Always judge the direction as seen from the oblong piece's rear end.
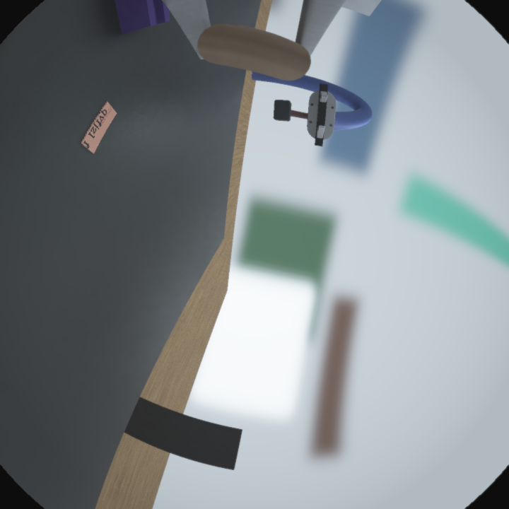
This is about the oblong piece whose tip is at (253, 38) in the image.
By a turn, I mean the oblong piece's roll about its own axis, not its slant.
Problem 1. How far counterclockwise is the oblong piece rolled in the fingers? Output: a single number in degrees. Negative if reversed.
-17
